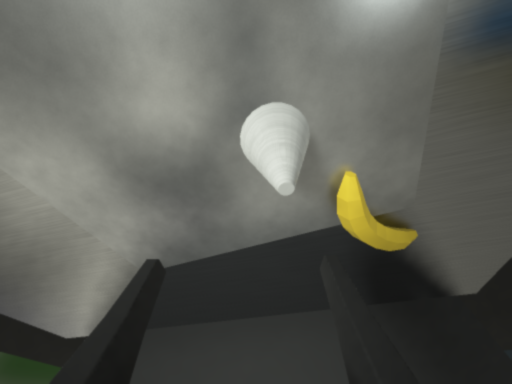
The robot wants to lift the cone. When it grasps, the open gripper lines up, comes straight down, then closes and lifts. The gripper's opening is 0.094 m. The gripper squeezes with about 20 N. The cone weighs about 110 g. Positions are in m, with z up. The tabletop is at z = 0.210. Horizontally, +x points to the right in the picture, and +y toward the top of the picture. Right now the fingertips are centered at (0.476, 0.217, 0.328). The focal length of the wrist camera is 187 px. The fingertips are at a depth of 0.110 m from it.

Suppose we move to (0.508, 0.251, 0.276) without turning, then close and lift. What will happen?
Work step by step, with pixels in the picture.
Open fingertips: (222, 170) and (355, 167)
Their height above the table: 0.066 m
Way in: clear.
The fingers overlap it by 0.017 m from their tips.
Width at the pads: 0.022 m
Once gripped, the pads press on it about 20° from head-on.
Weight: about 110 g
Center of mass: (277, 150), 0.004 m horizontally from the middle of where it's gripped
The pads can hold that.
Answer: It's held firmly, and lifts cleanly.

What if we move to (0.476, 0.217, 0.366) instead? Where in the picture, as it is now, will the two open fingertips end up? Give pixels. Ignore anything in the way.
(128, 346) and (347, 342)
